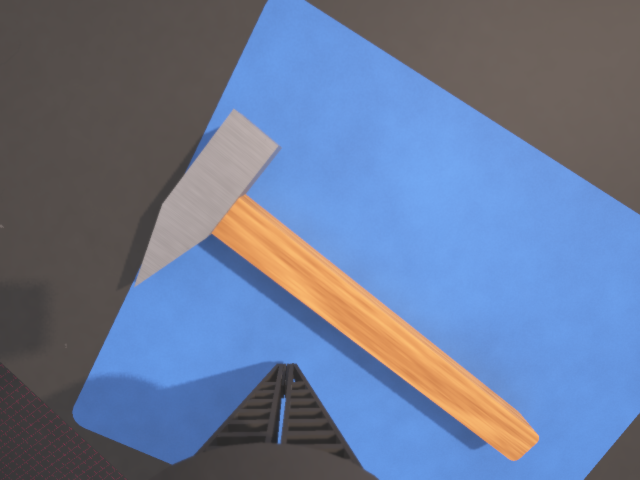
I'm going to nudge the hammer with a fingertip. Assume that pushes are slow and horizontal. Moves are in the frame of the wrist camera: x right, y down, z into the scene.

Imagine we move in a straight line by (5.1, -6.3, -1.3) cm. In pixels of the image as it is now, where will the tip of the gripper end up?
(400, 234)

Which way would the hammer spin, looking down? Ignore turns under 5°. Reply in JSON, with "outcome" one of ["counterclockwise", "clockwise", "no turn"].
{"outcome": "counterclockwise"}

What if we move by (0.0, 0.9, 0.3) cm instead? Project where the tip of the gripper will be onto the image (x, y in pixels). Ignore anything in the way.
(287, 384)

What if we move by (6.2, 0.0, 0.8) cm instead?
(413, 363)
